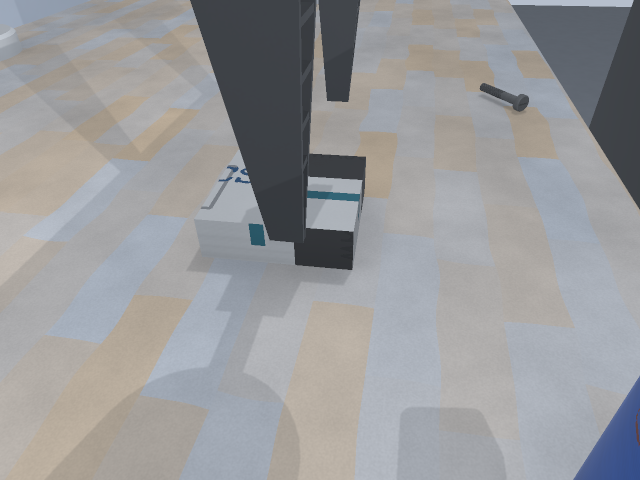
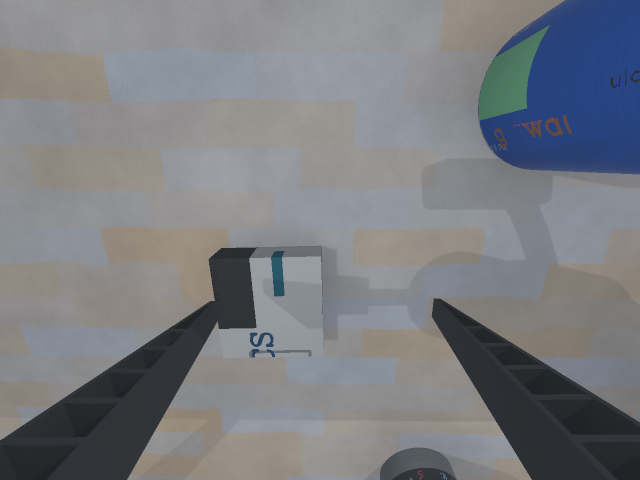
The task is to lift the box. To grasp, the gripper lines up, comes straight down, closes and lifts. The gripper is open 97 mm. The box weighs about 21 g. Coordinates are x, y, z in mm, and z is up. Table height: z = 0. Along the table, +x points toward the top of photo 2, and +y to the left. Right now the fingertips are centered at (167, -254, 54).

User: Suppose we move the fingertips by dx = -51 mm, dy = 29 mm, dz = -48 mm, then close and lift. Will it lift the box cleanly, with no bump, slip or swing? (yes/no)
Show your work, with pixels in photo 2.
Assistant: Open fingertips: (208, 339) and (352, 338)
Their height above the table: 6 mm
Way in: clear.
The fingers overlap it by 14 mm from their tips.
Width at the pads: 63 mm
Once gripped, the pads press on it head-on.
Weight: about 21 g
Center of mass: (272, 301), 31 mm horizontally from the middle of where it's gripped
The pads can hold that.
Answer: yes
